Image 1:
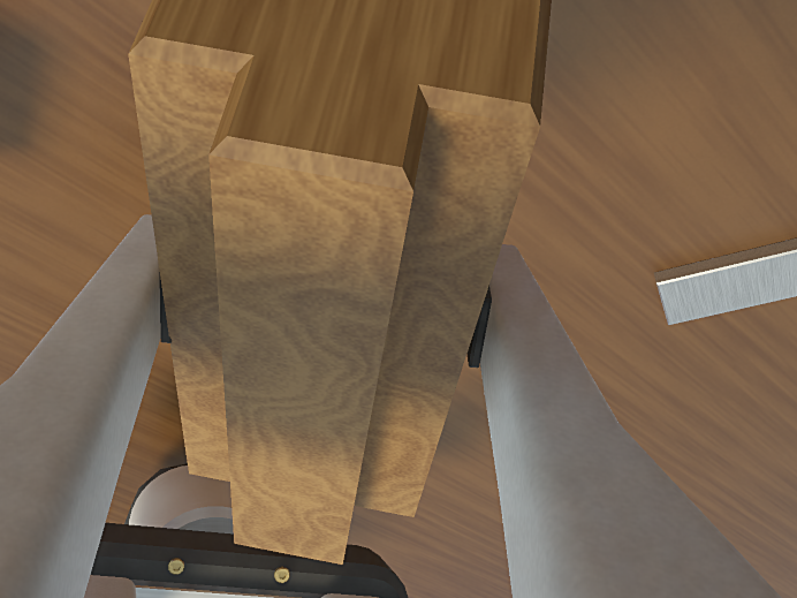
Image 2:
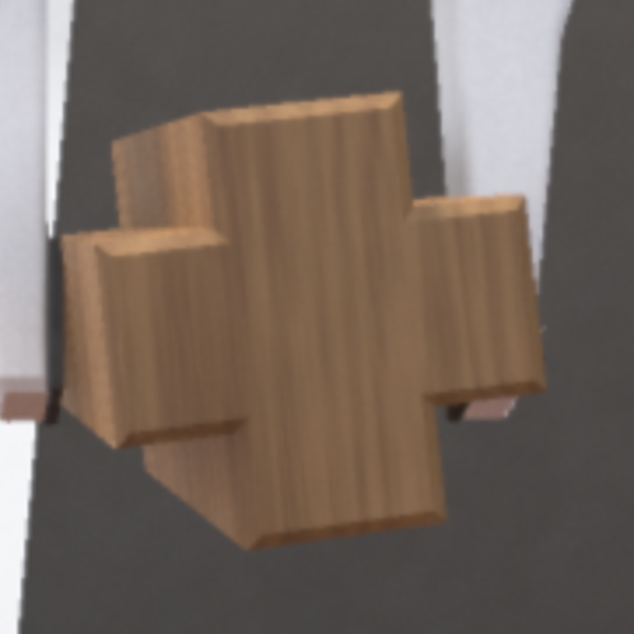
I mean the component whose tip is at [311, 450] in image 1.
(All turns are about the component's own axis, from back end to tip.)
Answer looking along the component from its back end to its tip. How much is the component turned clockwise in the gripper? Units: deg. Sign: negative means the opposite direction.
7
